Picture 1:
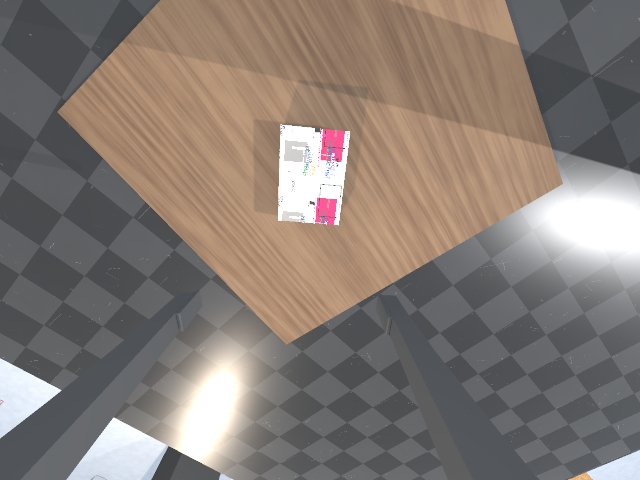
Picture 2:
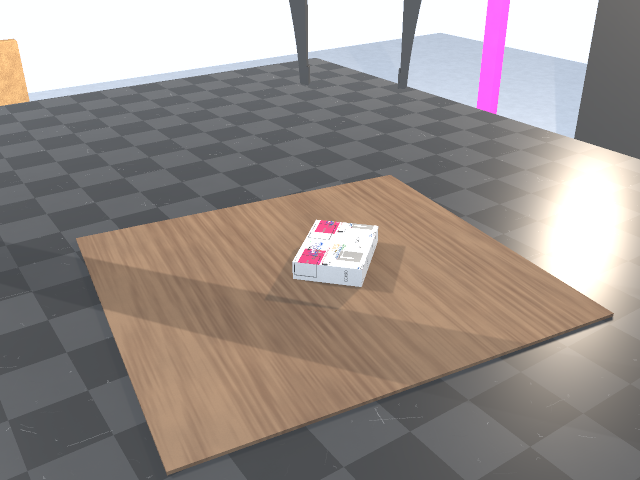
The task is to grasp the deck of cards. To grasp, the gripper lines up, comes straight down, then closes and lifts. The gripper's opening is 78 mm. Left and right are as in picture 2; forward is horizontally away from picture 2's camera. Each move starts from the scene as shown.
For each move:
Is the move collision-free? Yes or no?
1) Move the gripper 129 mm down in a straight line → Yes
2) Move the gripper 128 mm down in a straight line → Yes
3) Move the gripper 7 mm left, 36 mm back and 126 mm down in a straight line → Yes
